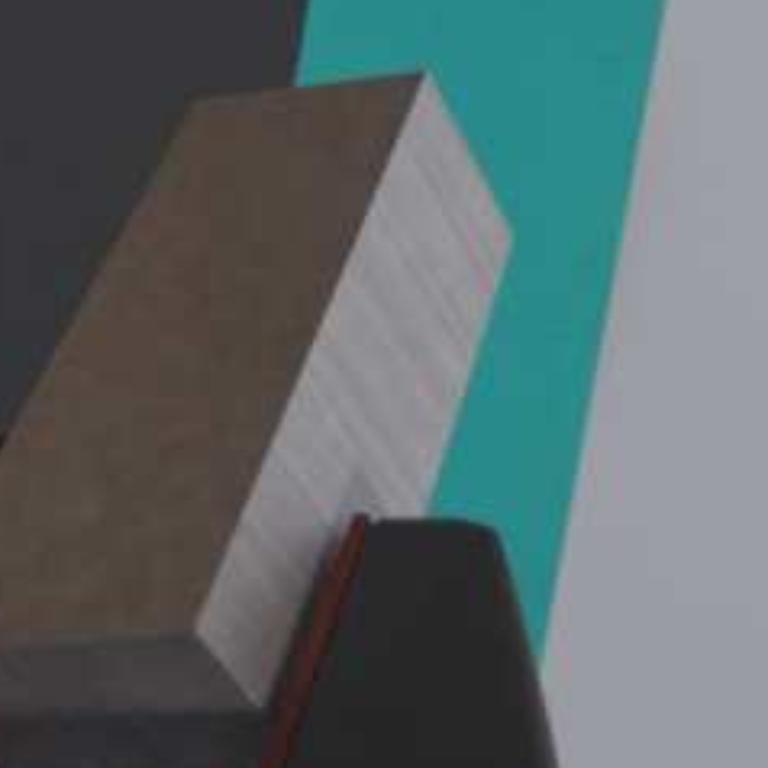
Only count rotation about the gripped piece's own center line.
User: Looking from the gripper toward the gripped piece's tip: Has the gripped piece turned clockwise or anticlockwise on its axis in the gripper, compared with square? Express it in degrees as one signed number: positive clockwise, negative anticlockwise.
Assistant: -9
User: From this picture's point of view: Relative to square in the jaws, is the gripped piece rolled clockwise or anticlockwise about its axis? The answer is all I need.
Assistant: anticlockwise
